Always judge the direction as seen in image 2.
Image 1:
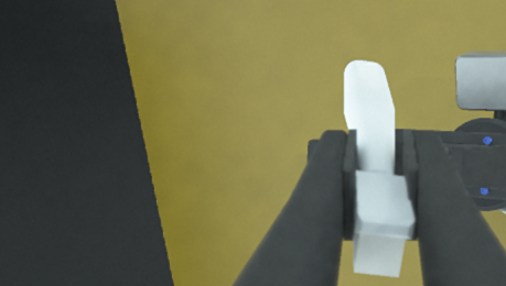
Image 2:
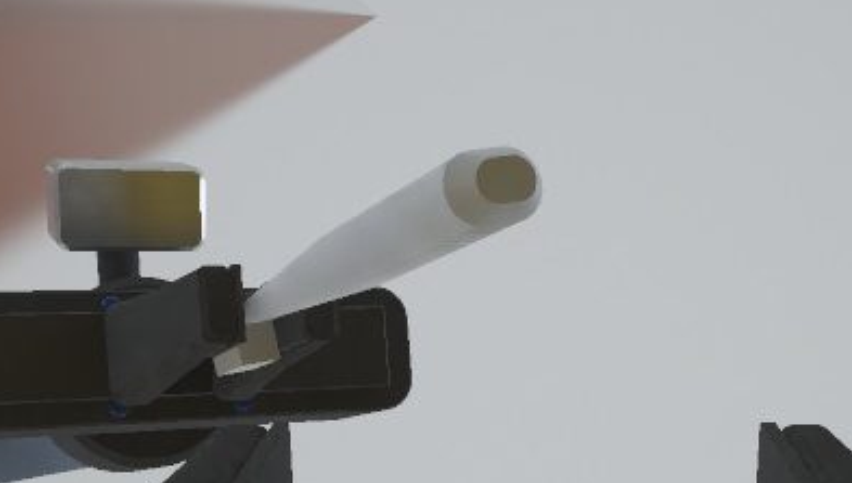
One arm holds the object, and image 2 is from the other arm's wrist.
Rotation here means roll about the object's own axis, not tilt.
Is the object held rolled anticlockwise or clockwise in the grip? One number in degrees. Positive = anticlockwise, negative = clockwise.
9
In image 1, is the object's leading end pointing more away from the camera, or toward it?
Away
